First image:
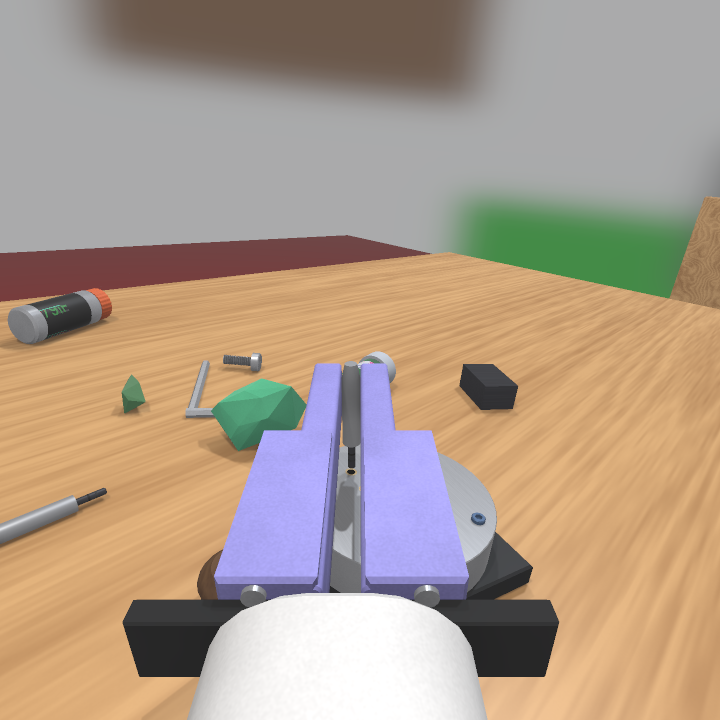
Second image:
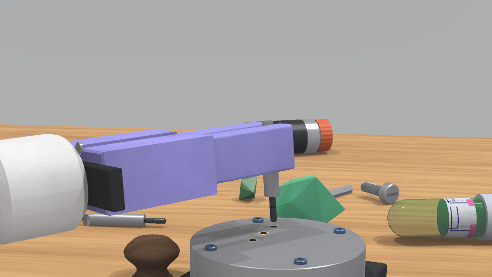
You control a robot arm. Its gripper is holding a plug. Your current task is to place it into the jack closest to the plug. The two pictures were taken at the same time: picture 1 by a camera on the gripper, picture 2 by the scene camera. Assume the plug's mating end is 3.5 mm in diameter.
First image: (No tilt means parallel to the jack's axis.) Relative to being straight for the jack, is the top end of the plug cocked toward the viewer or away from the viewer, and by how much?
Toward the viewer, 2°
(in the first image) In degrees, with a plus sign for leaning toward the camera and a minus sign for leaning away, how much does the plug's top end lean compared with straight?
+2°
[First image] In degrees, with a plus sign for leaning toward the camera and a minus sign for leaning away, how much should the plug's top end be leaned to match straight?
-2°
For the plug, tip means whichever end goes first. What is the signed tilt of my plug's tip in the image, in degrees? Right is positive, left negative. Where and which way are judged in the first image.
5°
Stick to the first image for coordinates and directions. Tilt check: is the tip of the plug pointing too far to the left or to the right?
right
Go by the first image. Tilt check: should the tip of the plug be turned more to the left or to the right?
left
